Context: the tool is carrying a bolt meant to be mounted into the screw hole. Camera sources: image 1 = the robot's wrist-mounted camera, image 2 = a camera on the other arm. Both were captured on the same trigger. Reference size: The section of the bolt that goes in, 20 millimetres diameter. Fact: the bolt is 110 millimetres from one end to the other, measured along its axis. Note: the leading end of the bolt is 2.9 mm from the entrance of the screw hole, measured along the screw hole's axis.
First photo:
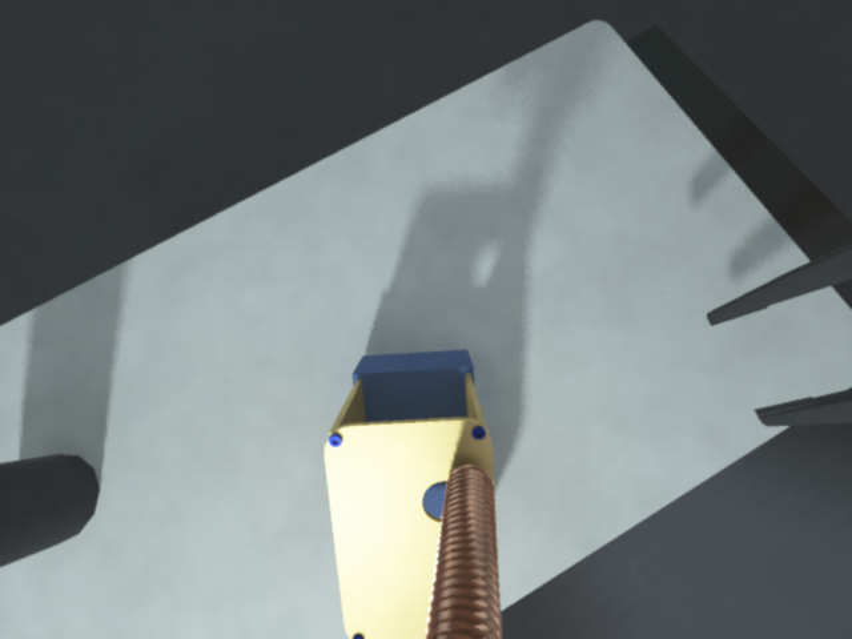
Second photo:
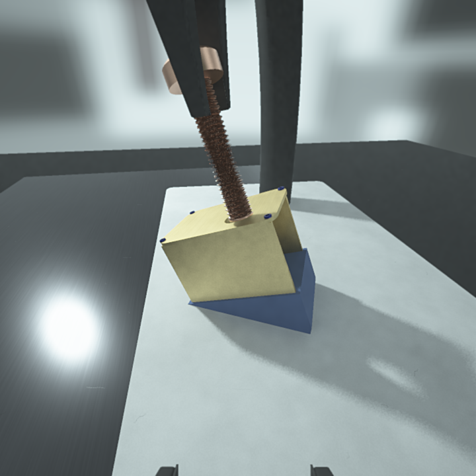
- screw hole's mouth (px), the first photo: (445, 502)
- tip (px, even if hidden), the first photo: (470, 484)
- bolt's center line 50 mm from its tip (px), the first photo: (465, 588)
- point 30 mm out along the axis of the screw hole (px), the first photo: (448, 557)
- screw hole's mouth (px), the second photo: (235, 217)
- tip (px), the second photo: (241, 217)
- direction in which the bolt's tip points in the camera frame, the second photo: [0.31, 0.91, 0.27]
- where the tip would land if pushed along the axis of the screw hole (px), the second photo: (242, 220)
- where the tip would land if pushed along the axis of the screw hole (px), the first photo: (469, 480)
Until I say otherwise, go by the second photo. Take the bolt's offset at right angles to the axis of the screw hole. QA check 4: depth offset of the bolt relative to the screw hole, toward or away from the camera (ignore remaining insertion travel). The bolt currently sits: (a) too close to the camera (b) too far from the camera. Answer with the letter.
a
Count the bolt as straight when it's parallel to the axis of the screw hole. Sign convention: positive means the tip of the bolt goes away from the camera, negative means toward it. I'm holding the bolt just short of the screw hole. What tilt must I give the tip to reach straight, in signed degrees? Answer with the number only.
7
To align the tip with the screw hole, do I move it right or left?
left
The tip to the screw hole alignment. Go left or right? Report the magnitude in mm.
left, 4.0 mm
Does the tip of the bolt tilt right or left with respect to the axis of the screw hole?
left
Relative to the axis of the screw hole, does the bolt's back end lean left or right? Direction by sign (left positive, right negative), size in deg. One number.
-3
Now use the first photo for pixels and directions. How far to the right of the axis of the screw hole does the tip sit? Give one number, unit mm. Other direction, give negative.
11.3
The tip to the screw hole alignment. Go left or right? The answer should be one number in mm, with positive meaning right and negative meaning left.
-11.3
